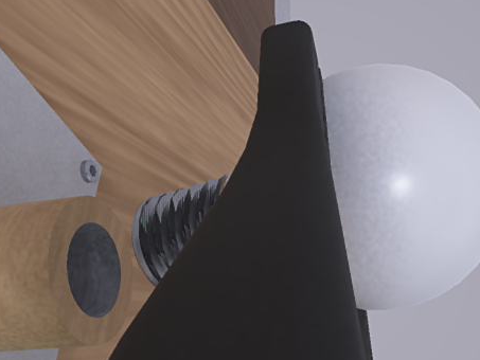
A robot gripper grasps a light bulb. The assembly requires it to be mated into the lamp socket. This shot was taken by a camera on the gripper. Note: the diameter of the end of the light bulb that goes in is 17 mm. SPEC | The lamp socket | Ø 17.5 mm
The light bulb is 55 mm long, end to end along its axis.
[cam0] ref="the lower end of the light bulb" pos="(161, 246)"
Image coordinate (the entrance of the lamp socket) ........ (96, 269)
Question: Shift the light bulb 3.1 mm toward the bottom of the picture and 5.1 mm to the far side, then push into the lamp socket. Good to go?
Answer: Not yet. Tilt the light bulb's back end 7 degrees toward the bottom of the picture and 9 degrees to the far side, pivoting on its leading end. Then make that move, and guide it straight in.
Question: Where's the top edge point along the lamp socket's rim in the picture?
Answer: (91, 222)
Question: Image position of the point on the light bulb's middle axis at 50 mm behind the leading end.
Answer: (464, 166)
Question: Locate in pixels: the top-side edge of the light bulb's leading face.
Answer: (152, 201)
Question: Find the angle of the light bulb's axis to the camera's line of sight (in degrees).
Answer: 56 degrees
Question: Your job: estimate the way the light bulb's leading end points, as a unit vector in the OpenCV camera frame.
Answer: [-0.91, 0.22, 0.35]
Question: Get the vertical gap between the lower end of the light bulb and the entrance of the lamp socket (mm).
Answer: 15.7 mm
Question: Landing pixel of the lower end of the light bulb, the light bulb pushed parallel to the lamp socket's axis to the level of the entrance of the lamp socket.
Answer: (78, 254)
